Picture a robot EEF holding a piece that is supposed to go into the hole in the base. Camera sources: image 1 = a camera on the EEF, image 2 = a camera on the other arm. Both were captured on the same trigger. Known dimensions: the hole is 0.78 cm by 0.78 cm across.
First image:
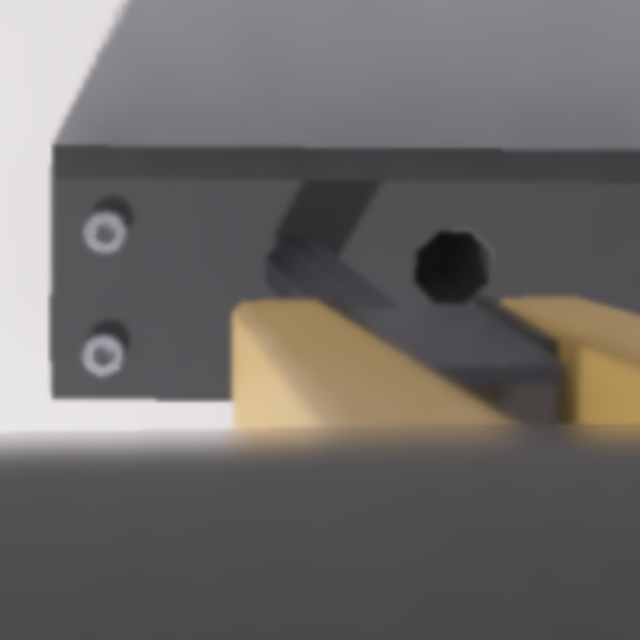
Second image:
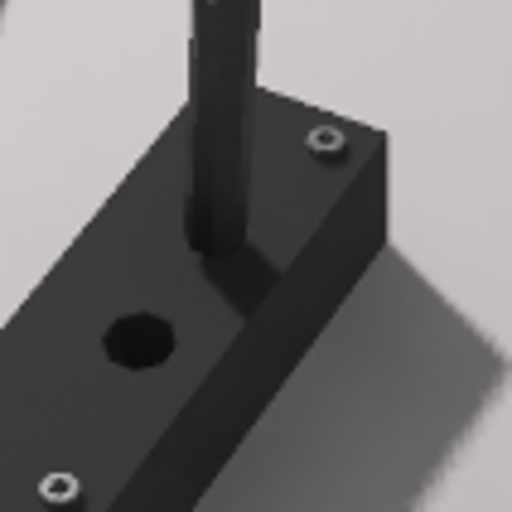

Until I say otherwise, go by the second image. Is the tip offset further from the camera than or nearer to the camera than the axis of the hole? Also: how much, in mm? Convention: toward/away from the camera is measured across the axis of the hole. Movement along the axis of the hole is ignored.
further, 13.6 mm

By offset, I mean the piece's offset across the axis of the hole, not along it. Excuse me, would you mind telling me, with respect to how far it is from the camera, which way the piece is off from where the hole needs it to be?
Too far from the camera

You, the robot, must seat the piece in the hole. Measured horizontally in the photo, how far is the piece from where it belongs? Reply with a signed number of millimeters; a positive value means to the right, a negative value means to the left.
+9.6 mm

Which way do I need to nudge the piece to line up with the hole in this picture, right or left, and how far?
Left, 9.6 mm

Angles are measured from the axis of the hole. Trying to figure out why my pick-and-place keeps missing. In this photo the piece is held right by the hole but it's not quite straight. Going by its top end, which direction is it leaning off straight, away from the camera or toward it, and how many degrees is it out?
Toward the camera, 4°

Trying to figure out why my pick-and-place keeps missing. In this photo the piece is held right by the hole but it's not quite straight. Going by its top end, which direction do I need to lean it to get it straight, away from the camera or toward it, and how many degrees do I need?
Away from the camera, 4°
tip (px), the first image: (297, 268)
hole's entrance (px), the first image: (453, 267)
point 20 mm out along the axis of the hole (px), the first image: (504, 321)
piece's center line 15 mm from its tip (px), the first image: (323, 293)
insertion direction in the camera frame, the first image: [0.01, -0.22, 0.98]
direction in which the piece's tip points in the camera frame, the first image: [0.00, -0.12, 0.99]
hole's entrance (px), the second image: (140, 340)
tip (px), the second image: (215, 234)
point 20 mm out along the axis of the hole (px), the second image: (126, 216)
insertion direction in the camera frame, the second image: [0.07, 0.60, 0.80]
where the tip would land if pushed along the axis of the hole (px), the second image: (215, 245)
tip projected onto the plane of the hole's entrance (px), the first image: (295, 264)

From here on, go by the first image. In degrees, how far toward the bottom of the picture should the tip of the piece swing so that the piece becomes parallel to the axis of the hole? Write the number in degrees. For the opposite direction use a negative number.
-6

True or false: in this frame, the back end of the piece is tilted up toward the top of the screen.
True
